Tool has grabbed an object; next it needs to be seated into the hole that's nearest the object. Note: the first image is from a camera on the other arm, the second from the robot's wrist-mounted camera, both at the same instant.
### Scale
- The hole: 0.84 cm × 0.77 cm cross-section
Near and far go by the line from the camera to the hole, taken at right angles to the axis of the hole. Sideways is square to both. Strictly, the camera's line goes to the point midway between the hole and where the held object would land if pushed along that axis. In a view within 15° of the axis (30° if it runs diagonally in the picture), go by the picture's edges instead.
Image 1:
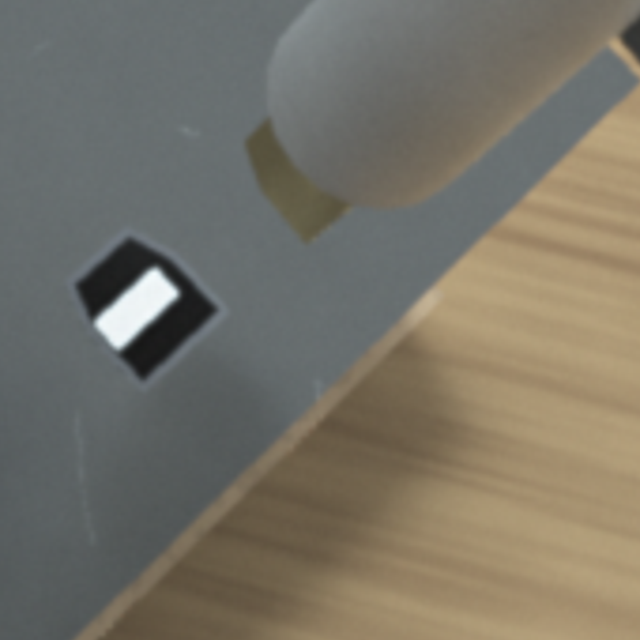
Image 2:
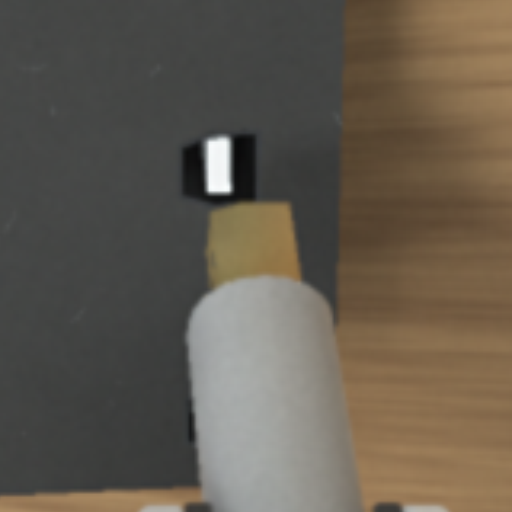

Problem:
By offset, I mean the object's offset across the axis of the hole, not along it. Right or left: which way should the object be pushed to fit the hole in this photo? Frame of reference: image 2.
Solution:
It should be pushed to the left.

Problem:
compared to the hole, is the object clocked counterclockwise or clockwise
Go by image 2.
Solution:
clockwise

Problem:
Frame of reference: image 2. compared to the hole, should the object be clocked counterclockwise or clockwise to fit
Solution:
counterclockwise

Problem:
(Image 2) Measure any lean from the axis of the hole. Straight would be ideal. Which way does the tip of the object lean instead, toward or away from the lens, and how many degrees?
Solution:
Toward the lens, 11.6°

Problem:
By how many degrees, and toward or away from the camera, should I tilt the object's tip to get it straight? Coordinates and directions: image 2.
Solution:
11.6 degrees, away from the camera.

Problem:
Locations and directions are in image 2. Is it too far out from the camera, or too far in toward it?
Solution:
Too far in toward the camera, 4.1 mm.

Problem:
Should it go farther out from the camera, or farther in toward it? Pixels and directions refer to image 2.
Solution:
Farther out from the camera, 4.1 mm.

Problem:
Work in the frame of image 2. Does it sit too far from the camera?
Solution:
No.
